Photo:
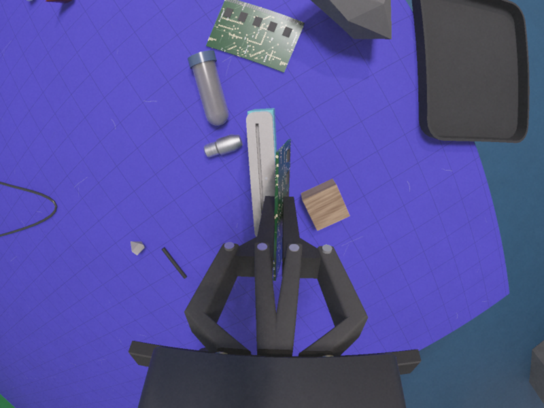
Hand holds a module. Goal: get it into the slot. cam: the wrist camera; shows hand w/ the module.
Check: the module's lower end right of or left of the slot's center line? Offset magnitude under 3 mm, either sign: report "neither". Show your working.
Leading end at (288, 193), slot at (260, 178)
Gap along the axis ≈ 2.9 mm
Pushed straight in, it lands at (288, 192)
Its miss has a component of 28.5 px right
Scale that way ≈ 1.45 px/mm
Offset = 28.5 / 1.45 = 19.7 mm
Answer: Right

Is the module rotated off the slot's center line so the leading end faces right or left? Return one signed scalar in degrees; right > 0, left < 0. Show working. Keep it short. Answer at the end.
Leading end at (288, 193)
50 mm back along its center line: (275, 222)
If it were straight, that would be at (290, 222)
The difference has a component of 14.4 px left
At about 1.89 px/mm, that's 14.4 / 1.89 = 7.6 mm
Its tail end leans asin(7.6 / 50) = 9° that way, so its leading end points right
Answer: +9

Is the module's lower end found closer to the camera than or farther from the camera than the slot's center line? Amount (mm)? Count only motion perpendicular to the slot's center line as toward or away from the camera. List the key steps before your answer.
Leading end at (288, 193), slot at (260, 178)
Gap along the axis ≈ 2.9 mm
Pushed straight in, it lands at (288, 192)
Its miss has a component of 11.8 px farther from the camera
Scale that way ≈ 1.39 px/mm
Offset = 11.8 / 1.39 = 8.5 mm
Answer: Farther, 8.5 mm

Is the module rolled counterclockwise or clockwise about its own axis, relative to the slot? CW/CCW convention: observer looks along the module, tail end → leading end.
Clockwise
